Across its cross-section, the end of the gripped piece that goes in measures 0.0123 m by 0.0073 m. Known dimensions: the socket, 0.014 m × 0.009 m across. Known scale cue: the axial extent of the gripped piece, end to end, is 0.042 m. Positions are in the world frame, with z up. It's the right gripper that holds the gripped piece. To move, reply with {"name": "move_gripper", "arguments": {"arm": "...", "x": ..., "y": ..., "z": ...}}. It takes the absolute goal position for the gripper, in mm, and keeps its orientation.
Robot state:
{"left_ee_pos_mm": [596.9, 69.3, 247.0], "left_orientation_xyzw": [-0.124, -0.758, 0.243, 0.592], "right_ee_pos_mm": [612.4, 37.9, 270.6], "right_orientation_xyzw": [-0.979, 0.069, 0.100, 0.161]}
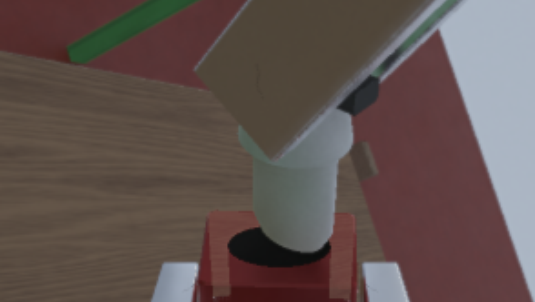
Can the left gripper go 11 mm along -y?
{"name": "move_gripper", "arguments": {"arm": "left", "x": 596.9, "y": 58.3, "z": 247.0}}
